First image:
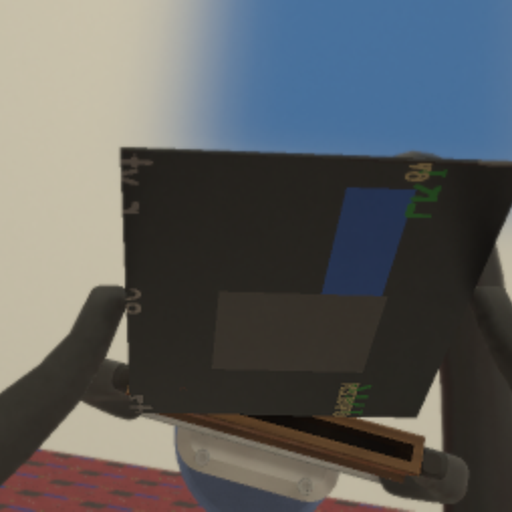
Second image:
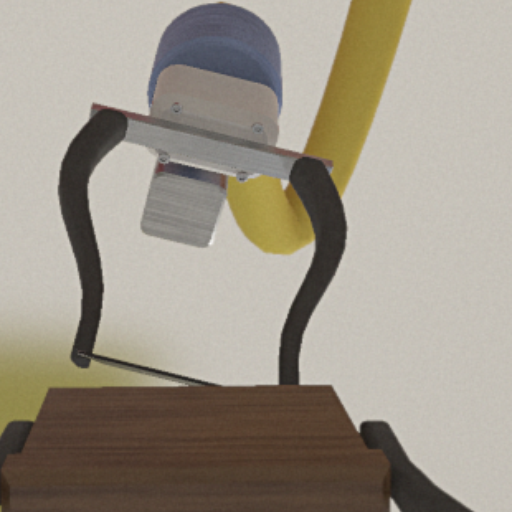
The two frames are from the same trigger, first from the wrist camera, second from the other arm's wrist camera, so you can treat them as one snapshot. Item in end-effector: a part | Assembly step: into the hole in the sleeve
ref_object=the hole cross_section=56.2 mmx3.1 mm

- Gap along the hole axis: 14.0 mm
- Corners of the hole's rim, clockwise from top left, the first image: (142, 369), (414, 444), (411, 462), (138, 386)
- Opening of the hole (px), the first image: (274, 415)
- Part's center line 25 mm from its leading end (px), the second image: (187, 380)
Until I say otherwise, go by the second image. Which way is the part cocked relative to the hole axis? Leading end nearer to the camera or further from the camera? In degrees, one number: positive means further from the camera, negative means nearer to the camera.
-19
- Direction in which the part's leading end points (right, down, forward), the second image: [0.03, -0.33, -0.94]
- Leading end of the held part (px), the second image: (189, 379)
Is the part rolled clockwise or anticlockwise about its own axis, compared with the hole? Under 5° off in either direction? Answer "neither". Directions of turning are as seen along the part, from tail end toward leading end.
Anticlockwise
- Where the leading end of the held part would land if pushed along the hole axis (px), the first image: (274, 416)
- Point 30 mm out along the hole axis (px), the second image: (188, 358)
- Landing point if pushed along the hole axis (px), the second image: (191, 401)
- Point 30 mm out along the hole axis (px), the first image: (275, 408)
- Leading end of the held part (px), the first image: (274, 413)
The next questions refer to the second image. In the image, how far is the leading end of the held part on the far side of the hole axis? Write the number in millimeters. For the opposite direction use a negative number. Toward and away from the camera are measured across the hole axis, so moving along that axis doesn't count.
-0.1
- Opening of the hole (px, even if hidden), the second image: (191, 401)
